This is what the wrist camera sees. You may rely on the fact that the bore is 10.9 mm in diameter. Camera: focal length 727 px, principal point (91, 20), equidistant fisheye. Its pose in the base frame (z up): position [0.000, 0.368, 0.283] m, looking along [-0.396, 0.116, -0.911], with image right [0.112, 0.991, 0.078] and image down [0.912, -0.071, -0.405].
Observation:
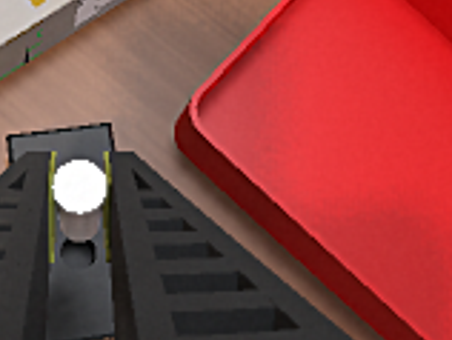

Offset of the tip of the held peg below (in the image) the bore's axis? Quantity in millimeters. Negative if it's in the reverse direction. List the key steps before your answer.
Tip at (79, 222), bore at (78, 252)
Gap along the axis ≈ 56.1 mm
Pushed straight in, it lands at (68, 247)
Its miss has a component of 4.6 px toward the top of the picture
Scale that way ≈ 3.25 px/mm
Offset = 4.6 / 3.25 = 1.4 mm
Answer: -1.4

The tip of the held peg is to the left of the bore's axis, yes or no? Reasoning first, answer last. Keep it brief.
Tip at (79, 222), bore at (78, 252)
Gap along the axis ≈ 56.1 mm
Pushed straight in, it lands at (68, 247)
Its miss has a component of 10.1 px to the left
Scale that way ≈ 3.32 px/mm
Offset = 10.1 / 3.32 = 3.0 mm
Answer: Yes

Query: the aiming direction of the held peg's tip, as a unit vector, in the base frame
[0.01, 0.06, -1.00]

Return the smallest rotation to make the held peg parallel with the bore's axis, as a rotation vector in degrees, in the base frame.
[-4, 0, 0]

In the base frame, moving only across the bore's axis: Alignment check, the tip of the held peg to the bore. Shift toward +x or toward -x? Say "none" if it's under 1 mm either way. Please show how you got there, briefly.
Move to the right ≈ 3.0 mm, along [0.11, 0.99, 0.00]
Move toward the bottom of the picture ≈ 1.4 mm, along [0.99, -0.11, 0.00]
x: 3.0 × 0.11 + 1.4 × 0.99 = 1.7 mm
Answer: +x

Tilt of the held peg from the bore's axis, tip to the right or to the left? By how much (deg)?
4° right

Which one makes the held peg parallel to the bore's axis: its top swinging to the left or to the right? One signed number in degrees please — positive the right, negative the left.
+4
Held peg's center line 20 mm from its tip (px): (79, 208)
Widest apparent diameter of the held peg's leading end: 39 px
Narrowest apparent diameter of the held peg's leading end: 38 px
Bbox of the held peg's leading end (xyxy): [60, 203, 99, 241]
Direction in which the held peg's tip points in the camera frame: [-0.02, 0.41, 0.91]
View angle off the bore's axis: 7°
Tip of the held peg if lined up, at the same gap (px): (93, 228)
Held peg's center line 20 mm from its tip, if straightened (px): (86, 208)
